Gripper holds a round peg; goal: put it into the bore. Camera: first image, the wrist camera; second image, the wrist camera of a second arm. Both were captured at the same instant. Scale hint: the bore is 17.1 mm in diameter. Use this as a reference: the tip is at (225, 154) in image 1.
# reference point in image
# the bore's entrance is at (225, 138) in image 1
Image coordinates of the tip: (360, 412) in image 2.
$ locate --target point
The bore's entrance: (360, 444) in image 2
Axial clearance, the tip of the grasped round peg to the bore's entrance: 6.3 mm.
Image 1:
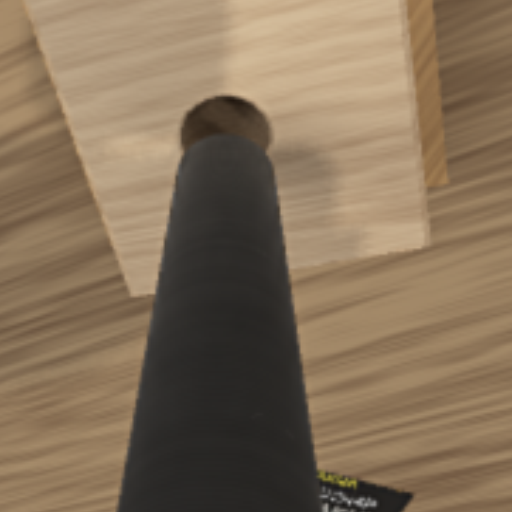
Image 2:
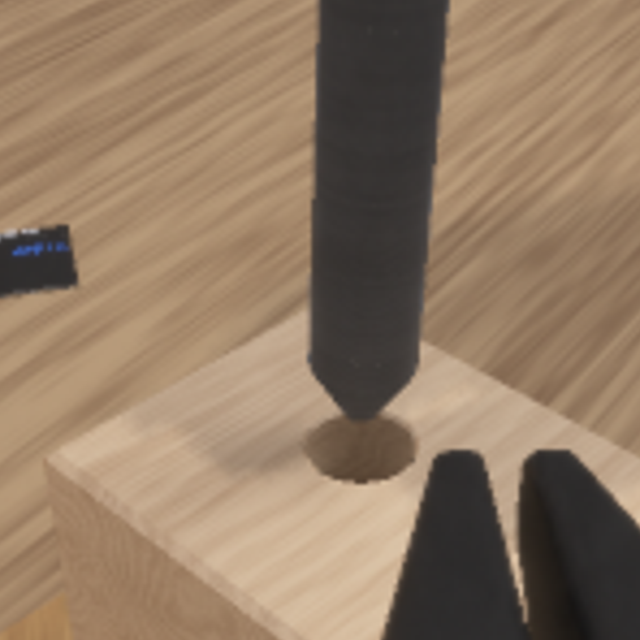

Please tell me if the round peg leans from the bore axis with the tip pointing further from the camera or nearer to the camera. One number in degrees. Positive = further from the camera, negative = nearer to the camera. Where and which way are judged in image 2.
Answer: 1
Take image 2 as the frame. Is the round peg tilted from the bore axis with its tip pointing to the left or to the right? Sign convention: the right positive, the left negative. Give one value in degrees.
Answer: -3
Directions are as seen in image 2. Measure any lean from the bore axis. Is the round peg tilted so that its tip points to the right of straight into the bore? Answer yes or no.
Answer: no
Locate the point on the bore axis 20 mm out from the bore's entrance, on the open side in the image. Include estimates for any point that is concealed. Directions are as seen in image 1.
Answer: (227, 192)
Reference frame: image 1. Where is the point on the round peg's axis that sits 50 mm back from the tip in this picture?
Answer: (222, 346)
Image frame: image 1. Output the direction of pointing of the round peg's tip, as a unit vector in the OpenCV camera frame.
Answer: [0.08, -0.40, 0.91]
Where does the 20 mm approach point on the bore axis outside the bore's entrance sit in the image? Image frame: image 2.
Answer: (360, 339)
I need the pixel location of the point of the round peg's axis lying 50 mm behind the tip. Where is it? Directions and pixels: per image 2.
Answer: (376, 120)
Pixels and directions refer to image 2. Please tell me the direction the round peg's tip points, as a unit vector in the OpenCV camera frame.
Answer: [-0.02, 0.80, 0.60]
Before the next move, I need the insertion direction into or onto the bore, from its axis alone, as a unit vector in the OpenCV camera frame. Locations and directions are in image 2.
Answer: [0.03, 0.81, 0.58]
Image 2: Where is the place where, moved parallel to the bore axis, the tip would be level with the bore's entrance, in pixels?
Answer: (360, 444)
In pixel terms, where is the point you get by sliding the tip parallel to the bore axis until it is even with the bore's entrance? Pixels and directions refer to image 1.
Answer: (225, 139)
